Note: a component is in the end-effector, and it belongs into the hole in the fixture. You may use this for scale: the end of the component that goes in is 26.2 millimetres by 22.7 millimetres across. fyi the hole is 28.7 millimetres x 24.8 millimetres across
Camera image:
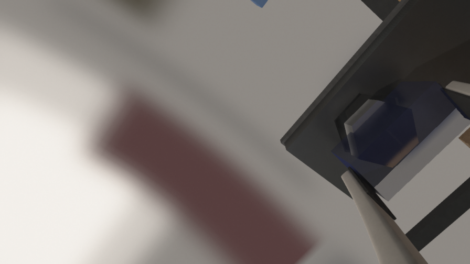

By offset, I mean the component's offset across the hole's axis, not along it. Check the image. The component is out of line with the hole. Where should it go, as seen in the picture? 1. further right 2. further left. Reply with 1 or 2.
1
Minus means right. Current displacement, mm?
0.8 mm
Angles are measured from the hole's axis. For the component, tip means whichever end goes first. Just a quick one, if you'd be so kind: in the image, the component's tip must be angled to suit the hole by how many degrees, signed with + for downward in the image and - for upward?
-11°
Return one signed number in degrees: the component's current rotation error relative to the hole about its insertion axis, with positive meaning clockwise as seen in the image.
7
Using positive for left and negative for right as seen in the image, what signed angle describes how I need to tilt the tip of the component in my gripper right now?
-4°
